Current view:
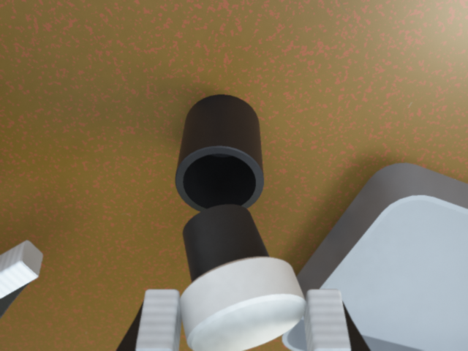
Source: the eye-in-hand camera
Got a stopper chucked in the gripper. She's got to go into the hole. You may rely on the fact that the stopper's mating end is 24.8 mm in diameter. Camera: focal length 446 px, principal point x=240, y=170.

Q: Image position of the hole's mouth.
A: x=219, y=183
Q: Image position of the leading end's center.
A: x=217, y=226
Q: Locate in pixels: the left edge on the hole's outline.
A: x=183, y=181
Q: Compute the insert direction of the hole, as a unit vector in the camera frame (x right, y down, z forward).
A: [-0.01, -0.60, 0.80]
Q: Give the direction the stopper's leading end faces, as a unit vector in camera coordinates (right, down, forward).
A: [-0.28, -0.73, 0.62]
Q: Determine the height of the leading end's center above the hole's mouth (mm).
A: 16 mm
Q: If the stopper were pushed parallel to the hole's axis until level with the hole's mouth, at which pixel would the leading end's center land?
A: x=219, y=195
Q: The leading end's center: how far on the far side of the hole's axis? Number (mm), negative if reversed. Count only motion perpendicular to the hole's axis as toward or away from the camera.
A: 5
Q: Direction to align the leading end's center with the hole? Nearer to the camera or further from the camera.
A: Nearer
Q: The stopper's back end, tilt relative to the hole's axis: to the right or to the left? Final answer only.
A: Right
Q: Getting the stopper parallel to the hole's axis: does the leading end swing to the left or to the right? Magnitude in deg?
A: Right, 17°
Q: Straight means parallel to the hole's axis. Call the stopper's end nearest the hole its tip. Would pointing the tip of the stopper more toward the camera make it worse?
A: Yes
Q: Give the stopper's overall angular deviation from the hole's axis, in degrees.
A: 21°
